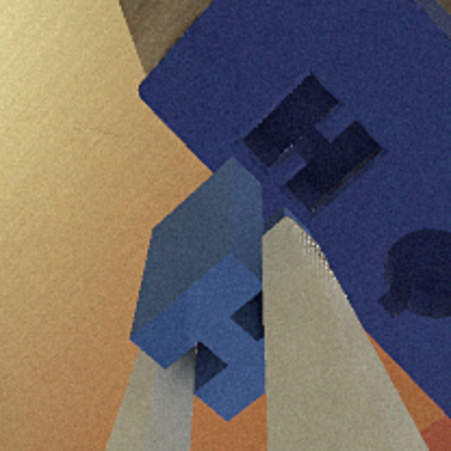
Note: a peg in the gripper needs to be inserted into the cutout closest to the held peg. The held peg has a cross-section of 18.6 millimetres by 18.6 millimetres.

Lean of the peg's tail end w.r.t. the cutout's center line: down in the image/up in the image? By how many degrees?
down, 3°

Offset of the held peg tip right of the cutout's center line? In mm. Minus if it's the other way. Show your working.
Tip at [231, 230], cutout at [309, 146]
Gap along the axis ≈ 28.0 mm
Pushed straight in, it lands at [276, 176]
Its miss has a component of 31.7 px left
Scale that way ≈ 5.08 px/mm
Offset = 31.7 / 5.08 = 6.2 mm
Answer: -6.2

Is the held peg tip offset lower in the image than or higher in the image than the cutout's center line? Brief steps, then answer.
Tip at [231, 230], cutout at [309, 146]
Gap along the axis ≈ 28.0 mm
Pushed straight in, it lands at [276, 176]
Its miss has a component of 33.7 px down in the image
Scale that way ≈ 4.94 px/mm
Offset = 33.7 / 4.94 = 6.8 mm
Answer: lower

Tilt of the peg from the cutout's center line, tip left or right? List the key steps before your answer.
Tip at [231, 230]
30 mm back along its center line: [229, 325]
If it were straight, that would be at [162, 311]
The difference has a component of 64.2 px right
At about 6.96 px/mm, that's 64.2 / 6.96 = 9.2 mm
Its tail end leans asin(9.2 / 30) = 18° that way, so its tip points left
Answer: left

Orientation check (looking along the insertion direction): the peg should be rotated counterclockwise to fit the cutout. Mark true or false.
True

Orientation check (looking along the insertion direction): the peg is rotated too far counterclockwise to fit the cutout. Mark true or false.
False
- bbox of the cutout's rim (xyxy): [240, 82, 382, 207]
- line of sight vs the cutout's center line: 22°
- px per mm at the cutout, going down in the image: 5.0
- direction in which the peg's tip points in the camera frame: [0.02, -0.42, 0.91]
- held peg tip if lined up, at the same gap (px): [268, 196]
